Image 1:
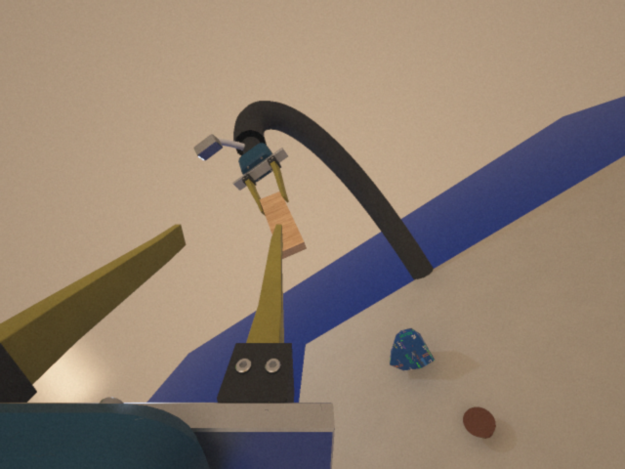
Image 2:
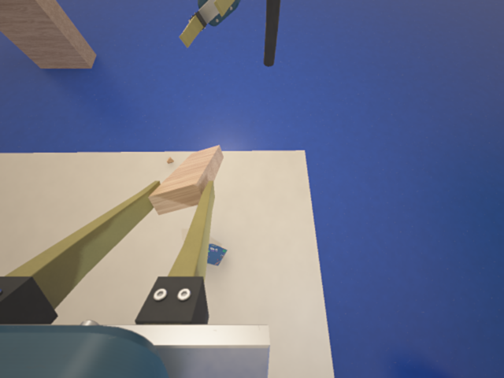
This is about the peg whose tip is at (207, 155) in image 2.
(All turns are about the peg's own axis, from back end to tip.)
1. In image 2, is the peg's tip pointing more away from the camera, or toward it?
Away
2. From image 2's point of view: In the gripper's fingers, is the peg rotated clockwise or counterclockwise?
Counterclockwise
